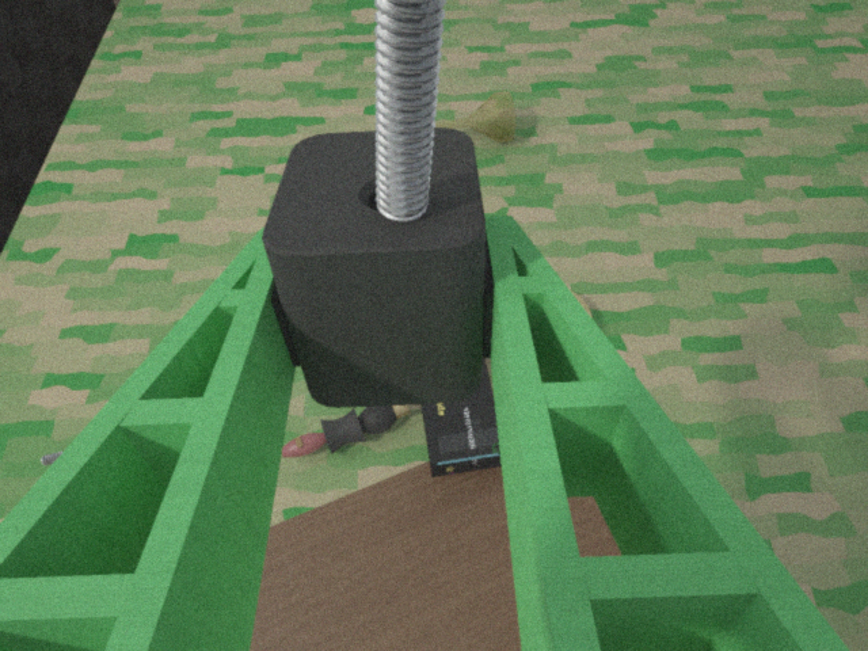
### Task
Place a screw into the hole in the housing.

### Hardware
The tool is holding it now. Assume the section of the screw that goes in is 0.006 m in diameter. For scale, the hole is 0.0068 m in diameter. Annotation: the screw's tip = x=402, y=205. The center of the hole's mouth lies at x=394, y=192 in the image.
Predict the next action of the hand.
Tilt the screw's back end 5.8° left and 10.5° farther from the camera, pivoting on its leading end. Move the screw 0.8 mm left and 4.2 mm farther from the camera. Then push it straight in.
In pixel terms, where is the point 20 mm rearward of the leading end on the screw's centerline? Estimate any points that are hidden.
x=409, y=29
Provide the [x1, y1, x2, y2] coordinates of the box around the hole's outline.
[366, 178, 421, 207]
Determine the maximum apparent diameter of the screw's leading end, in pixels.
51 px
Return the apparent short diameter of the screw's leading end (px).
34 px
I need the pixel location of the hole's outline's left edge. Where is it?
x=366, y=195
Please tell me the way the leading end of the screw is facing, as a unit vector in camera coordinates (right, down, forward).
[-0.08, 0.59, 0.80]
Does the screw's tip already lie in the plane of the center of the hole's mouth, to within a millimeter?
yes
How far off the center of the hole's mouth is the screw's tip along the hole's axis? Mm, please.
0.7 mm
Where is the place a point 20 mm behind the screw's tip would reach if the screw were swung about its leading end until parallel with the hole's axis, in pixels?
x=384, y=13
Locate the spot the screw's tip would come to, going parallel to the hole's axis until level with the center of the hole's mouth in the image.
x=402, y=210
